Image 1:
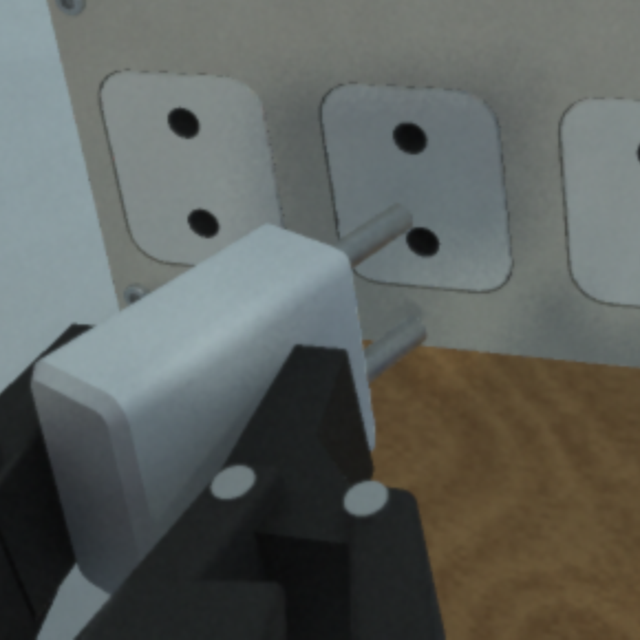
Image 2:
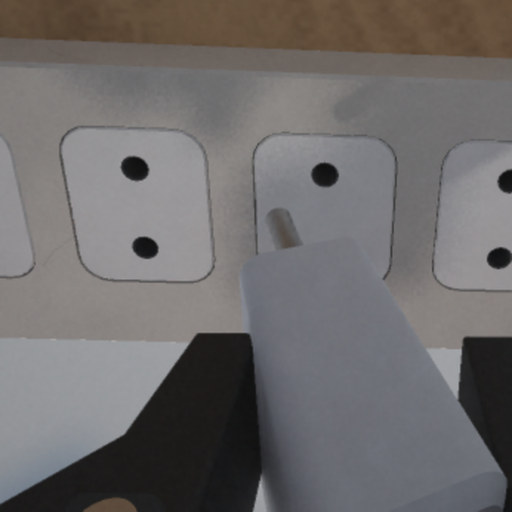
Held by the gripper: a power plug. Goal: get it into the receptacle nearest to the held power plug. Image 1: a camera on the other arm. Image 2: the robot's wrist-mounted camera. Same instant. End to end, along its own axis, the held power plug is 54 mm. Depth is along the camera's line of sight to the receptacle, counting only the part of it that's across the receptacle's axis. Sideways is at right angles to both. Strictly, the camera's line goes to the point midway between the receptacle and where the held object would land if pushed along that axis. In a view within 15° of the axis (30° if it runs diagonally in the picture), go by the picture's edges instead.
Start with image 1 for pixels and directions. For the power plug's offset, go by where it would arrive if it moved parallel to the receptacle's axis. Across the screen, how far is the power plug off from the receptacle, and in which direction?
6 mm to the right
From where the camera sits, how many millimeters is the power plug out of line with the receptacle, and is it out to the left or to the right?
6 mm, to the right
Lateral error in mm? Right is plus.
6 mm
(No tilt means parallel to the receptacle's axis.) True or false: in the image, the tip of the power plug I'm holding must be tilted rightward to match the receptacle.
False
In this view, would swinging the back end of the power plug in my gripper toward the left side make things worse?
Yes
